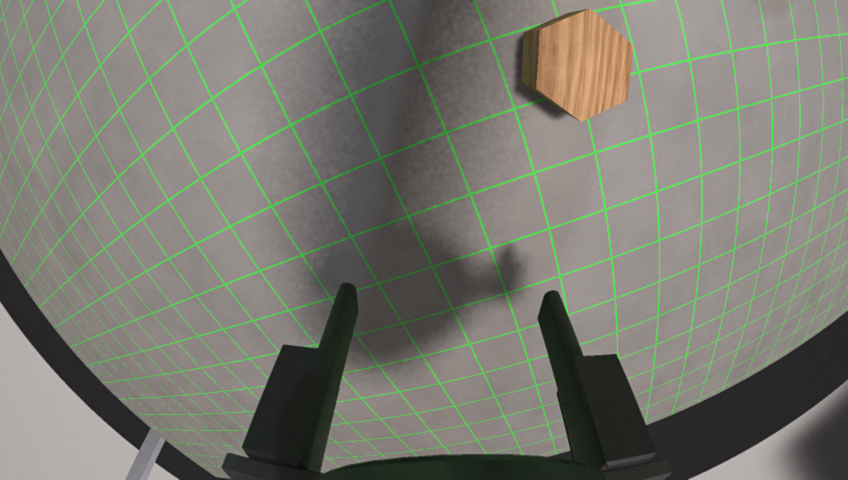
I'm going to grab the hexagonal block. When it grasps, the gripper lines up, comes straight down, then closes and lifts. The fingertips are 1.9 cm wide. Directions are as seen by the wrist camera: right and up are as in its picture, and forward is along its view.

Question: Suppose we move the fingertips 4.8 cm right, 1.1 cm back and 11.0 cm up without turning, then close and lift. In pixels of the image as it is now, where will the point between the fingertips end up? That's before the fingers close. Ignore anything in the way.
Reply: (556, 54)

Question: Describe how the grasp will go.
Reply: It's held firmly, and lifts cleanly.
